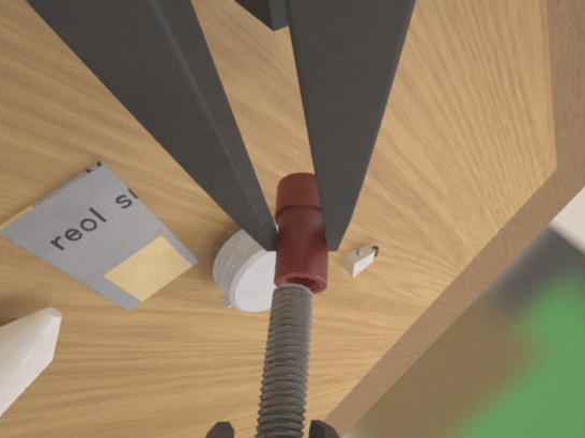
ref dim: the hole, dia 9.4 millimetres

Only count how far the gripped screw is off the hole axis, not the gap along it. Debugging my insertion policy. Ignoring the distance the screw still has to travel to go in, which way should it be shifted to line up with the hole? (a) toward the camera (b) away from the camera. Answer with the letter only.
b

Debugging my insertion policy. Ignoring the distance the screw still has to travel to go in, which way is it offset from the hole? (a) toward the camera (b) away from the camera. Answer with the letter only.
a

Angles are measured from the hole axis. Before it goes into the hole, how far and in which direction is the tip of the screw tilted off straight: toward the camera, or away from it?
9.6° away from the camera

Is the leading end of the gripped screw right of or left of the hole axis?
Left

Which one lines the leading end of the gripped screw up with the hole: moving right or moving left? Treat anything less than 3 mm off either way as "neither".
neither

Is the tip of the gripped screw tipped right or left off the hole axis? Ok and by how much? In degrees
Right, 1.3°

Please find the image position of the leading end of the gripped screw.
(293, 294)

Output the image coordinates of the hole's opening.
(300, 285)

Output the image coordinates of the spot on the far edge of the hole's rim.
(300, 291)

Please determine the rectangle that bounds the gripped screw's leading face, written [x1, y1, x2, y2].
[273, 282, 313, 304]

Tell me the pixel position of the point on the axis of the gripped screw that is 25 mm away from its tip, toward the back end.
(281, 424)

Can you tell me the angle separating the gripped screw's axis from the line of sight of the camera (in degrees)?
57.7°

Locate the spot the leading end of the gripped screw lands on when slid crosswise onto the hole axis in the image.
(296, 350)

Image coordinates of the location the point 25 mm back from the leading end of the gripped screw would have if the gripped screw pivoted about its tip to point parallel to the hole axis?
(284, 428)

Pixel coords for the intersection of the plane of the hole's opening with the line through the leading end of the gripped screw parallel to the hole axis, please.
(299, 201)
